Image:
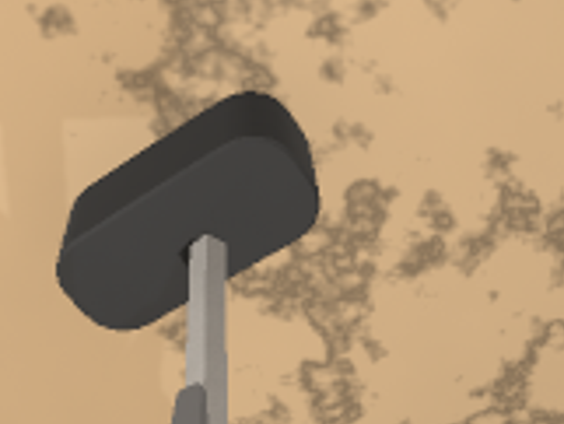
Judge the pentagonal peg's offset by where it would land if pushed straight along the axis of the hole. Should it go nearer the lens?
No

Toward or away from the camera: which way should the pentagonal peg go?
Away from the camera

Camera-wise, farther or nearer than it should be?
Nearer

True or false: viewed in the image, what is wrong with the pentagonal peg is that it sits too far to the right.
True

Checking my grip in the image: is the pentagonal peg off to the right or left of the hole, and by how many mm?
Right, 3 mm

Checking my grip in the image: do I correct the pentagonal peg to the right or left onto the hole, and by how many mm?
Left, 3 mm
